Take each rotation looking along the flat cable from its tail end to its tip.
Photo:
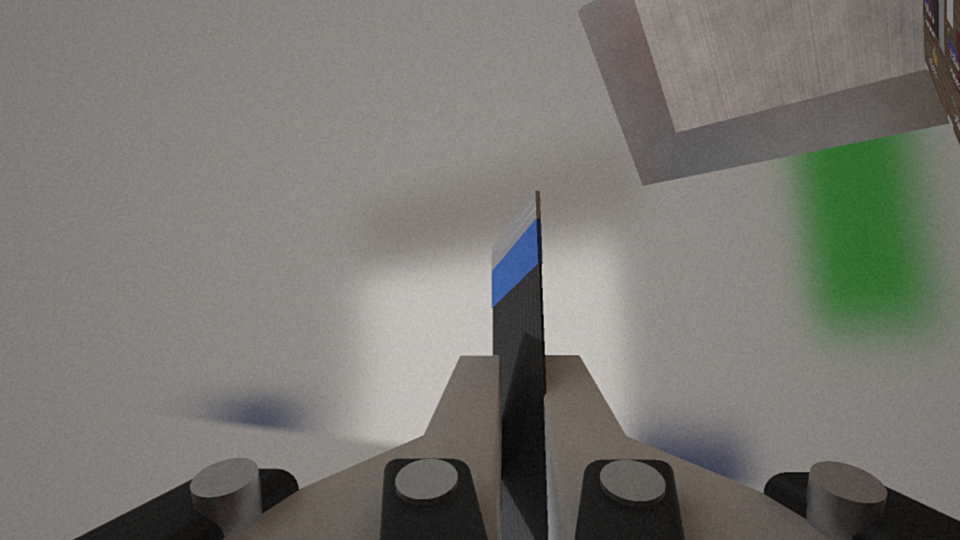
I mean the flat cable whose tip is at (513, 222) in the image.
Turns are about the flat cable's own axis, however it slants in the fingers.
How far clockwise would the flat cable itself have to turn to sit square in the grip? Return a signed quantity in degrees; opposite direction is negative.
-19
